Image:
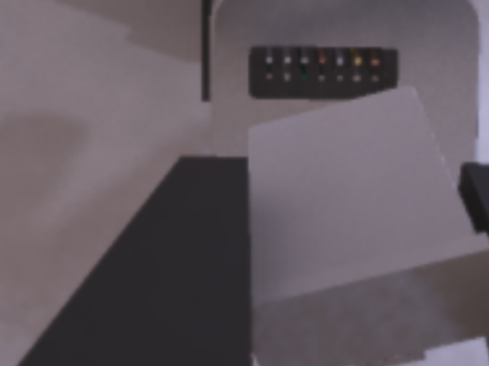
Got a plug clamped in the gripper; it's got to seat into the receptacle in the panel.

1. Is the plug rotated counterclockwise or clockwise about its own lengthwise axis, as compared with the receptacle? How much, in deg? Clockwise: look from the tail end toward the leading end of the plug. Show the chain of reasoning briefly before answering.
Across its leading end, its midline runs from (255, 153) to (420, 110)
Matched to the receptacle, that would run from (251, 130) to (423, 134)
So it's rolled about 18° counterclockwise
So: counterclockwise, 18°

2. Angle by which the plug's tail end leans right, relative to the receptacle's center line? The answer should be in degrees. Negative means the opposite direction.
-1

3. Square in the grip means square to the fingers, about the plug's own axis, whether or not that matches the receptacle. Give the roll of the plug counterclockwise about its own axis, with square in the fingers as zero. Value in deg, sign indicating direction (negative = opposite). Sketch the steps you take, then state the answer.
Across its leading end, its midline runs from (255, 153) to (420, 110)
Square in the fingers, that would run from (251, 130) to (423, 134)
So it's rolled about 18° counterclockwise
So: +18

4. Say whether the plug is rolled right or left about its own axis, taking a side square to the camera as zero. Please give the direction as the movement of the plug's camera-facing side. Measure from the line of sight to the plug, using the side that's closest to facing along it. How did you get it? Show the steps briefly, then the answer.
Across its leading end, its midline runs from (255, 153) to (420, 110)
Square to the camera, that would run from (253, 146) to (422, 118)
So it's rolled about 5° left
So: left

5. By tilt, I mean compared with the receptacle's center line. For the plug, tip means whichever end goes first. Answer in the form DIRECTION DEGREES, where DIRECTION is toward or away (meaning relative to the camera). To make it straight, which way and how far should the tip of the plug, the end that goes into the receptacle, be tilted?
away 3
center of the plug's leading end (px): (337, 132)
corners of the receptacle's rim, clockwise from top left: (249, 45), (399, 48), (397, 102), (248, 98)
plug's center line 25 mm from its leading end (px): (367, 278)
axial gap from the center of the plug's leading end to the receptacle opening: 17.9 mm
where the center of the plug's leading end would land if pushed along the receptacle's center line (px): (323, 72)
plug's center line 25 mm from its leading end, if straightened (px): (368, 264)
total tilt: 3°
